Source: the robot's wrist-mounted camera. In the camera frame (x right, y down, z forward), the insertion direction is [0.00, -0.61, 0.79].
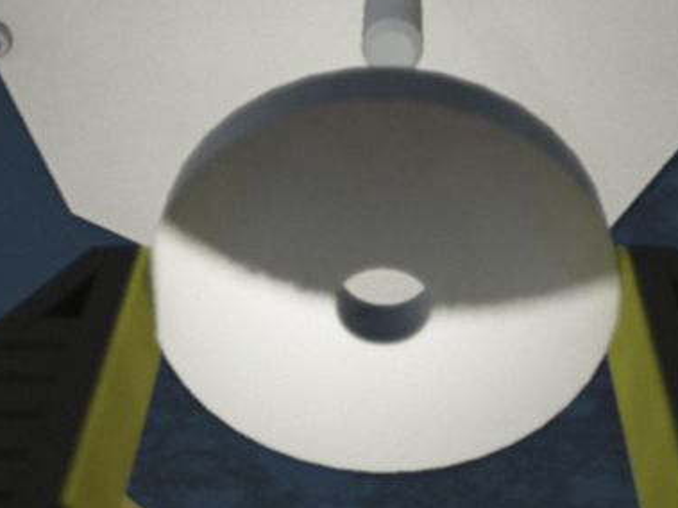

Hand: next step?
It's lined up and straight, so slide it straight on.
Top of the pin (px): (392, 52)
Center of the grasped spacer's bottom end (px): (384, 267)
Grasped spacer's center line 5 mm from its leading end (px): (383, 302)
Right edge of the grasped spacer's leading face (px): (607, 273)
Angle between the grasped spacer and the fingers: 0.4°
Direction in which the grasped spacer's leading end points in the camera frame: [0.01, -0.61, 0.79]
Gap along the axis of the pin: 42.9 mm
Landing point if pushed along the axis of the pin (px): (389, 54)
